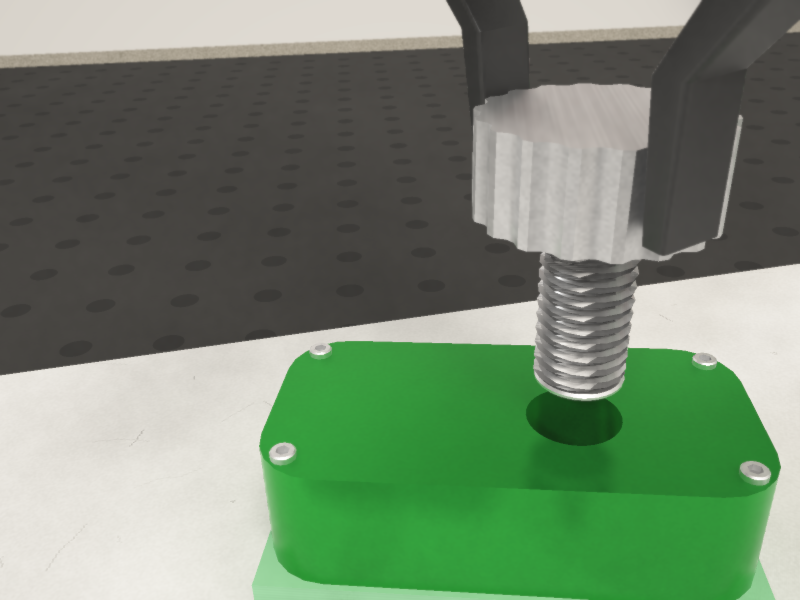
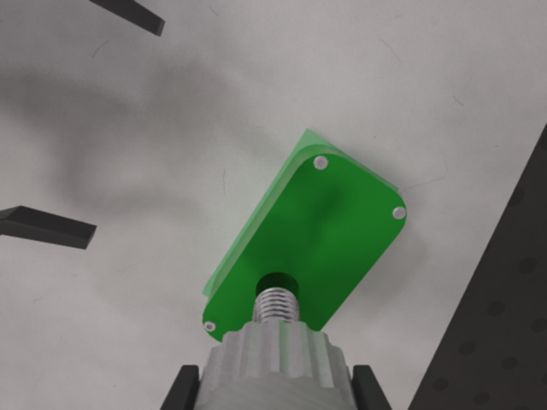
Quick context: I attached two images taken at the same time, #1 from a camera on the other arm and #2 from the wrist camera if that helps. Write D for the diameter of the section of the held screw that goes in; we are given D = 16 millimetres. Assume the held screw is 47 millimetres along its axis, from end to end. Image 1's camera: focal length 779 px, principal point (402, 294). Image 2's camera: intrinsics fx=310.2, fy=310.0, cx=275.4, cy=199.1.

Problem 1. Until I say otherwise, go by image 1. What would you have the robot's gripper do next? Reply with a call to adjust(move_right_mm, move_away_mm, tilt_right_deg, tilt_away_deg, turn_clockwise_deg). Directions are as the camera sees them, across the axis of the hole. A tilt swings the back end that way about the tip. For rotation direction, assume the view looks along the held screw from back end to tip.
adjust(-0.2, 0.5, 0, 0, 0)
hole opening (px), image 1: (573, 415)
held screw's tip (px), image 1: (578, 376)
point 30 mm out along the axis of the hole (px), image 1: (586, 265)
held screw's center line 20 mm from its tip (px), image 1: (587, 274)
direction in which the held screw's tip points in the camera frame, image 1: [0.02, 0.89, 0.46]
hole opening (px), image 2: (277, 291)
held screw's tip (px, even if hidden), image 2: (276, 305)
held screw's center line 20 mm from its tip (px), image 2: (276, 347)
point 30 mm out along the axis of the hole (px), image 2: (278, 351)
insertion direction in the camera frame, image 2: [0.00, -0.30, 0.95]
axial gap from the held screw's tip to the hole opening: 9 mm
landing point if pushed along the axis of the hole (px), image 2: (276, 291)
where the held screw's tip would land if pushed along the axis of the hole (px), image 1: (574, 417)
